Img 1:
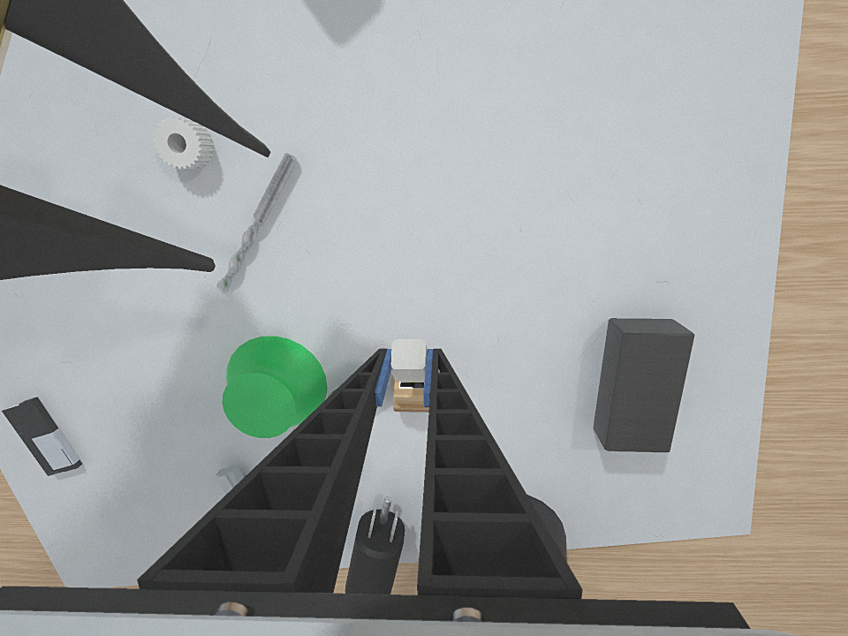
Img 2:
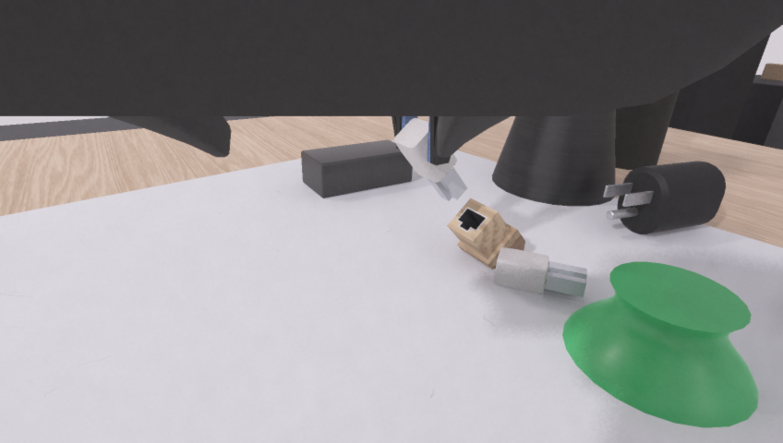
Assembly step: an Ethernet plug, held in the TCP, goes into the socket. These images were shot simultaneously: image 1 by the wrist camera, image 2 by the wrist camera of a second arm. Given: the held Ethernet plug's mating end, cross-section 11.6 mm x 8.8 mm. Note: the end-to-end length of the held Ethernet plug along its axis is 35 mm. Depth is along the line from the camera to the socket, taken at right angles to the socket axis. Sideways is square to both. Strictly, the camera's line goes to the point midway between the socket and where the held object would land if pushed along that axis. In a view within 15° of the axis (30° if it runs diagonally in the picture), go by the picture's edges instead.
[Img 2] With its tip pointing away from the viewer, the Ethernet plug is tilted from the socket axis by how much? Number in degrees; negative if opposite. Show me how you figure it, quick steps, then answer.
Tip at (453, 190)
30 mm back along its center line: (419, 142)
If it were straight, that would be at (417, 143)
The difference has a component of 0.0 px away from the viewer
At about 1.52 px/mm, that's 0.0 / 1.52 = 0.0 mm
Its tail end leans asin(0.0 / 30) = 0° that way
=> 0
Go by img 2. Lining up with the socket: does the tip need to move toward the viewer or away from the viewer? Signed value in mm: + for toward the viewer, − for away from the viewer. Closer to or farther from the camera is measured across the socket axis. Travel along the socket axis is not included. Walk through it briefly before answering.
Img 2: tip at (453, 190), socket at (471, 218)
Img 1: tip at (413, 375), socket at (412, 380)
Let g be the gap along the axis, d the offset away from img 2's camera, and s the offset to the right in img 2
s ≈ 1.6 mm
In img 2 it looks 14.2 mm out along the axis: 0.68 g + 0.73 d = 14.2
In img 1 it looks 1.3 mm across the axis (right is positive): 0.85 d - 0.52 s = 1.3
Solving: g = 18.2 mm, d = 2.5 mm
=> 2.5
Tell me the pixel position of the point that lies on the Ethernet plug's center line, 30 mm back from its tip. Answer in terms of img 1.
(409, 357)
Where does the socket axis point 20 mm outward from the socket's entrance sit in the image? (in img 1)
(409, 369)
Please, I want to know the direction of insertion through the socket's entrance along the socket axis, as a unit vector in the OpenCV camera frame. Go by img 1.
[0.03, 0.39, 0.92]
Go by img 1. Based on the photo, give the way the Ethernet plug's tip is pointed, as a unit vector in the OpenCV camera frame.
[0.04, 0.36, 0.93]
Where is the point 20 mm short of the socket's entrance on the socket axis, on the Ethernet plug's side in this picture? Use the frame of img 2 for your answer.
(451, 193)
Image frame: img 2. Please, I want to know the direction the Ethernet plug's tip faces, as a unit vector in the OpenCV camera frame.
[0.52, 0.56, 0.65]
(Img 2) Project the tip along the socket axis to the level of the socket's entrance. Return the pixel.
(471, 213)
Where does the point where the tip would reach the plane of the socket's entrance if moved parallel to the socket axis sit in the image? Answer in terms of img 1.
(415, 385)
